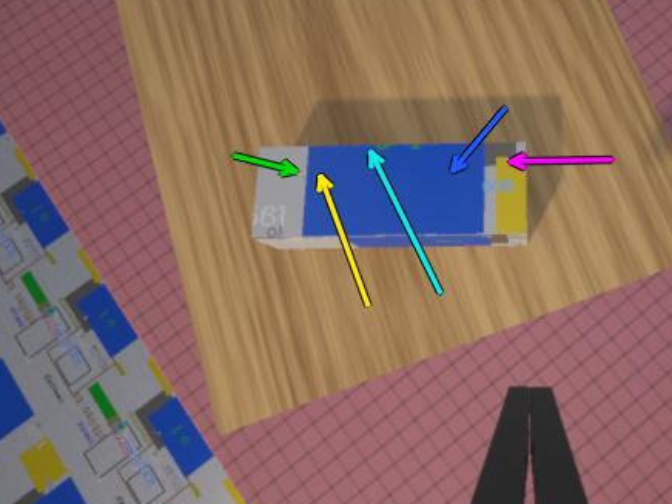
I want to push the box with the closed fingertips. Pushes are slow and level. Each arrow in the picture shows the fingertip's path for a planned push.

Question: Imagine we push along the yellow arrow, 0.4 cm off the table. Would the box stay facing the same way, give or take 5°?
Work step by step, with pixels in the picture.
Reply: The push goes from (367, 305) to (320, 176).
In the picture, it goes mostly up.
The center of mass is at (397, 197). Projected to the push's height, it's at (401, 202).
The push's line passes left of the center of mass.
Pushing up, left of the center of mass, turns it clockwise.
Answer: No.
